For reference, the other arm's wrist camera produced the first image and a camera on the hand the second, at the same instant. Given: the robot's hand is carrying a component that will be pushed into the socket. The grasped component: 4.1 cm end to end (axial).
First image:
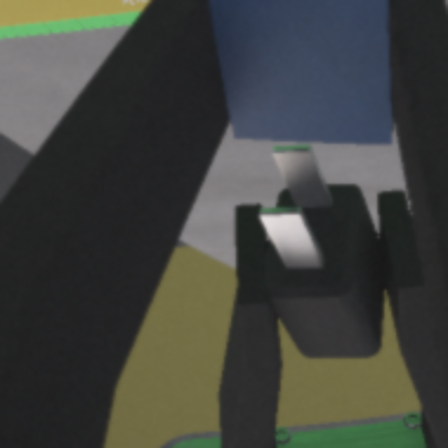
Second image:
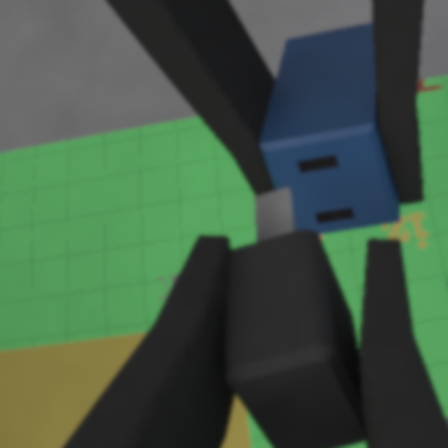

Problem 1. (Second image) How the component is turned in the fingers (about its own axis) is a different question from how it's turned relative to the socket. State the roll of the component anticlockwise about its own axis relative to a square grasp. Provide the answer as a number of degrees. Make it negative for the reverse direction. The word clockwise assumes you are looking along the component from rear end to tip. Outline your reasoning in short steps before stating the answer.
Across its tip, its midline runs from (267,225) to (301,215)
Square in the fingers, that would run from (266,222) to (302,218)
So it's rolled about 13° anticlockwise
So: 13

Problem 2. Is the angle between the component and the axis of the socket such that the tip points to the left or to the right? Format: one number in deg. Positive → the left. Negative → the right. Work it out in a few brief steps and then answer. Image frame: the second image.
Tip at (284,220)
30 mm back along its center line: (297,352)
If it were straight, that would be at (263,350)
The difference has a component of 34.6 px to the right
At about 6.75 px/mm, that's 34.6 / 6.75 = 5.1 mm
Its rear end leans asin(5.1 / 30) = 10° that way, so its tip points to the left
So: 10

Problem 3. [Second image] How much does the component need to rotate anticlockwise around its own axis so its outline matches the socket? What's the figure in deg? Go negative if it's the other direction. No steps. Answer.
-1

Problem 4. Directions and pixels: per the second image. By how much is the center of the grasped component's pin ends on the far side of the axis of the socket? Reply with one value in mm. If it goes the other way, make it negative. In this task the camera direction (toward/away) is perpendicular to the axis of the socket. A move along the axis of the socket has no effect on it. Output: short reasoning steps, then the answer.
The second image: tip at (284,220), socket at (326,190)
The first image: tip at (285,177), socket at (314,89)
Let g be the gap along the axis, d the offset away from the second image's camera, and s the offset to the right in the second image
s ≈ -6.9 mm
In the second image it looks 6.1 mm out along the axis: 0.62 g + 0.79 d + 0.03 s = 6.1
In the first image it looks 13.6 mm out along the axis: 0.74 g - 0.66 d - 0.13 s = 13.6
Solving: g = 14.3 mm, d = -3.2 mm
So: -3.2

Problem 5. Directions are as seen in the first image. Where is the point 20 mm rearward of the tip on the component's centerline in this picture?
(317,247)

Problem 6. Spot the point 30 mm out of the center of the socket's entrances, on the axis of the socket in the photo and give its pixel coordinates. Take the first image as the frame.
(329,215)

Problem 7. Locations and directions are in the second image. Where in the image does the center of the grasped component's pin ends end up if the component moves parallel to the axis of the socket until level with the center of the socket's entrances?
(292,172)

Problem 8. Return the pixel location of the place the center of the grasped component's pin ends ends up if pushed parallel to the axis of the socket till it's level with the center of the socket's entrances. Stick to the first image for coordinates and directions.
(275,113)
